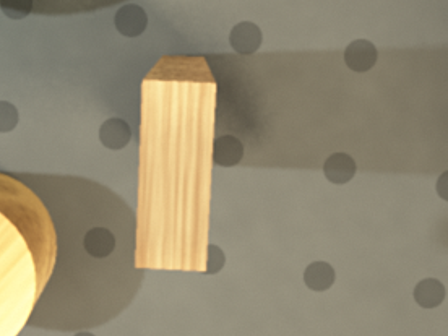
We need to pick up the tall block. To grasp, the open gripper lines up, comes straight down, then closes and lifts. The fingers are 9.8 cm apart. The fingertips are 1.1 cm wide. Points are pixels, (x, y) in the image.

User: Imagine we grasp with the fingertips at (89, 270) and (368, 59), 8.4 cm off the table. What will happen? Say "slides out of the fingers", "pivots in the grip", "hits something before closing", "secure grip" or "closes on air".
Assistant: secure grip
